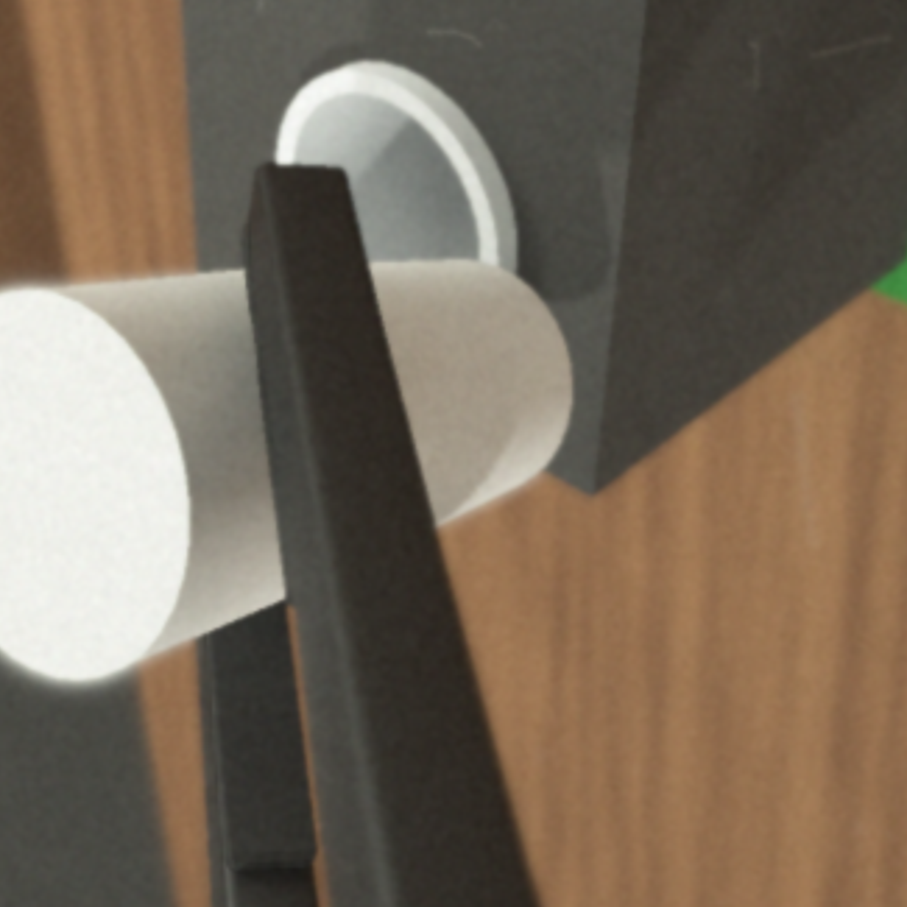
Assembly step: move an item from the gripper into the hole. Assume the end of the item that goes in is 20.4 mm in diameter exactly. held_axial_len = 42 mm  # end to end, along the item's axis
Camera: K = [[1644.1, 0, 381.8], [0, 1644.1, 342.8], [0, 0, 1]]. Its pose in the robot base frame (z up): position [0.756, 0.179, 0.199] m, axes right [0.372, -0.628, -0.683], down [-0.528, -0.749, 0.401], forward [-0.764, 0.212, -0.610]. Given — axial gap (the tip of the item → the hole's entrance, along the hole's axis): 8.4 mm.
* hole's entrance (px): x=382, y=216
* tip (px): x=468, y=378
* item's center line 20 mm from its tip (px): x=300, y=421
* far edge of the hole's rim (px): x=317, y=259
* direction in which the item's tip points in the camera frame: [0.59, -0.12, 0.80]
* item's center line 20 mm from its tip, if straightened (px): x=275, y=500
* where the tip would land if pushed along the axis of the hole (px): x=538, y=333

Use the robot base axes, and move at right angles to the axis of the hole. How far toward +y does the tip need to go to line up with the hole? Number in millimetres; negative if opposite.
16

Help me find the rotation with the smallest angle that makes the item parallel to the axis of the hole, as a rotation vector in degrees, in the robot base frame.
[6, -19, 0]

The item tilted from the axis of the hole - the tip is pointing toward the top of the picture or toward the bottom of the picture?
down

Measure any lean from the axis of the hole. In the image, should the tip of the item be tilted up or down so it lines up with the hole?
up

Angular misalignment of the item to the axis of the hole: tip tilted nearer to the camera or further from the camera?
further

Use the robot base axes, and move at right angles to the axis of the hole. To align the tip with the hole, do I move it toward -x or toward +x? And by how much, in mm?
-x, 5 mm

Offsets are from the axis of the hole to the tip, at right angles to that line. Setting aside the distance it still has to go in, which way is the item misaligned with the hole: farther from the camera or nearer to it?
Nearer

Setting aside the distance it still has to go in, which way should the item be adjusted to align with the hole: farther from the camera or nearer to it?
Farther

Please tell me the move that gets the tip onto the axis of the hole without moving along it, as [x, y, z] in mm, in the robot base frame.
[-5.0, 16.5, 0.0]
